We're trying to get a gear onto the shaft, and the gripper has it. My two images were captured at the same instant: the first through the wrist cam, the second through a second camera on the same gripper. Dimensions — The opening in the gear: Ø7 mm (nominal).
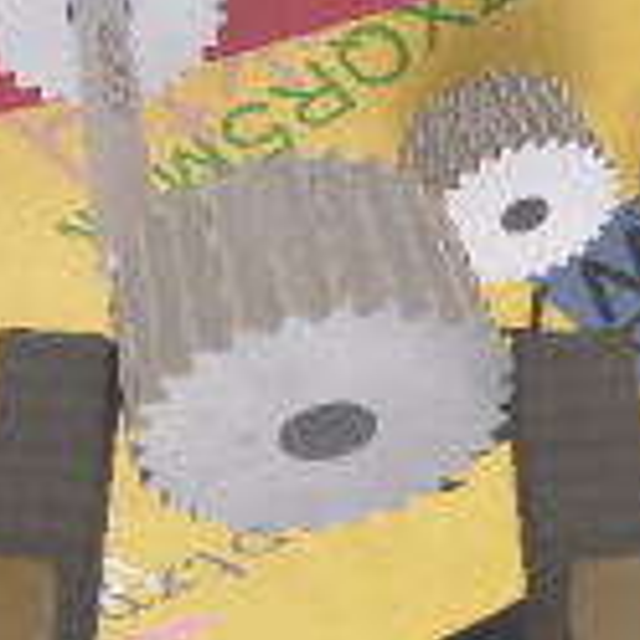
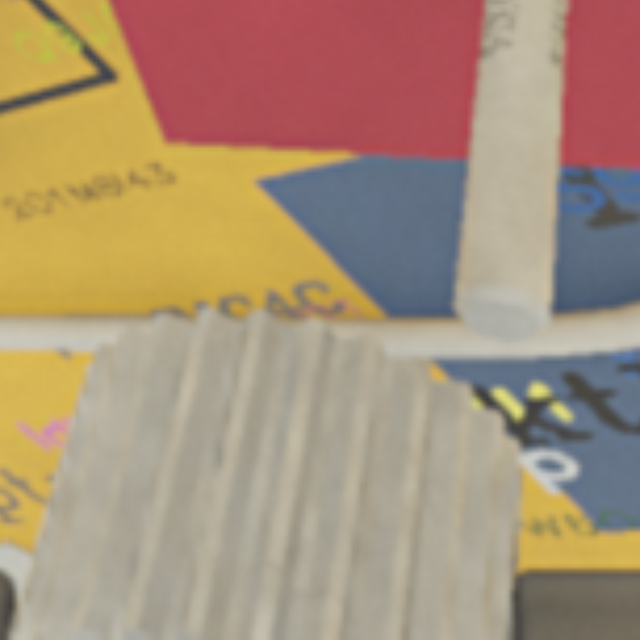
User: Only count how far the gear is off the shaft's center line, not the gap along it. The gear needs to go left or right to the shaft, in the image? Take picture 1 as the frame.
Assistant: Left
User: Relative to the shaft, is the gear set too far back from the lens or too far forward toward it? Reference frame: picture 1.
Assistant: Too far forward toward the lens, 3.7 mm.
